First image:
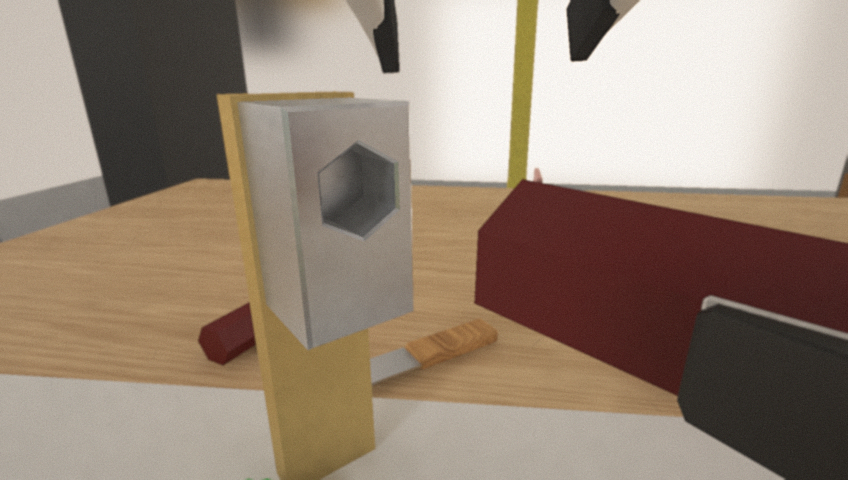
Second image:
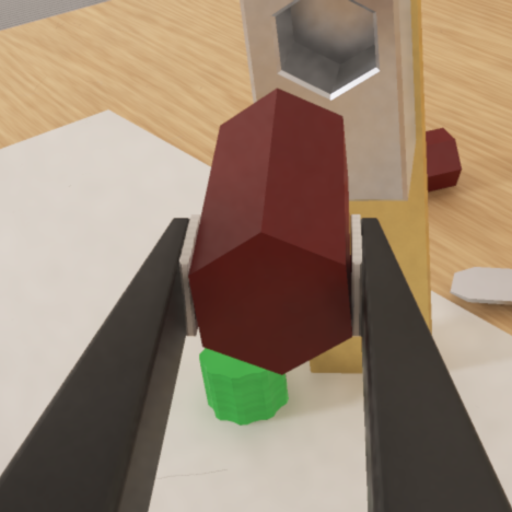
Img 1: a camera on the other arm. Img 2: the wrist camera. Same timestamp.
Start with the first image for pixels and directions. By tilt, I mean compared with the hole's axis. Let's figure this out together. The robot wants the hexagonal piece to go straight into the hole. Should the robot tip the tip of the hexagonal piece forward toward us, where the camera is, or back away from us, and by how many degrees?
Back away from us, 7 degrees.

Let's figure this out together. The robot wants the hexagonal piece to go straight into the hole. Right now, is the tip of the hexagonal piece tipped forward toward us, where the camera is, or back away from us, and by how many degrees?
Forward toward us, 7 degrees.
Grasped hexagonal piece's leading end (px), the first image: (516, 250)
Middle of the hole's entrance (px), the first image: (361, 192)
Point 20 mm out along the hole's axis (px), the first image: (397, 206)
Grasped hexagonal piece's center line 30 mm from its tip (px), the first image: (674, 301)
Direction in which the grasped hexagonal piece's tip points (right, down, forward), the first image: [-0.70, -0.26, 0.67]
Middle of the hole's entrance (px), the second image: (325, 43)
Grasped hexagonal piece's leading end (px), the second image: (285, 152)
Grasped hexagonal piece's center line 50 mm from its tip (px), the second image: (273, 291)
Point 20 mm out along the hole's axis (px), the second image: (314, 73)
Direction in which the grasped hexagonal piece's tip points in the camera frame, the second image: [0.00, -0.56, 0.83]
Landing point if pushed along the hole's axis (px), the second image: (325, 43)
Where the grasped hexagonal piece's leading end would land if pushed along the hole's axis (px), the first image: (361, 192)

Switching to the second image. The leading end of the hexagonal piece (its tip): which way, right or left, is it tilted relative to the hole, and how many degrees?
Left, 7°
